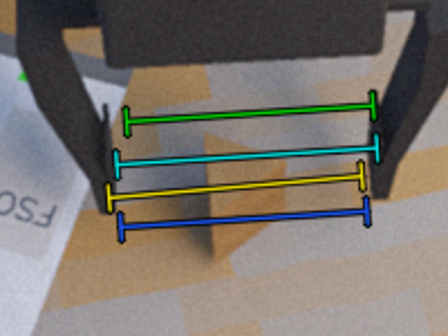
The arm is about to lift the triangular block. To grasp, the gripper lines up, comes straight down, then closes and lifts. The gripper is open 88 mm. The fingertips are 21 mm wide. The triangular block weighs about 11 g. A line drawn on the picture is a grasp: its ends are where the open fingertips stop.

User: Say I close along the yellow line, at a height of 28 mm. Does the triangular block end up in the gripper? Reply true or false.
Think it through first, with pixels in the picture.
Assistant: Open fingertips: (109, 197) and (361, 176)
Way in: clear.
The fingers overlap it by 12 mm from their tips.
Width at the pads: 26 mm
Once gripped, the pads press on it head-on.
Weight: about 11 g
Center of mass: (234, 195), 2 mm horizontally from the middle of where it's gripped
The pads can hold that.
Answer: true
